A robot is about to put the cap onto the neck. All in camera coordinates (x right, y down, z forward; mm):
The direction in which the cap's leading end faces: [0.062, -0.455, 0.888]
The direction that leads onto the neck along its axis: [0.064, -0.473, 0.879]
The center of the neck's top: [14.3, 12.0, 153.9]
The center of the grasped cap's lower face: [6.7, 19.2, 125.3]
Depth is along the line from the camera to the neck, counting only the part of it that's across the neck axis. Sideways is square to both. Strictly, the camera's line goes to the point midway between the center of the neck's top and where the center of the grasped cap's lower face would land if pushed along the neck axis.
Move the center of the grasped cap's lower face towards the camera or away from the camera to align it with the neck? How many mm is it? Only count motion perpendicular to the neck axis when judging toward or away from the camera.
7 mm away

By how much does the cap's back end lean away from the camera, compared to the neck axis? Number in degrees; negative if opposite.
-1

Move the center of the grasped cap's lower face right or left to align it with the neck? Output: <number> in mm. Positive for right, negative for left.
+5
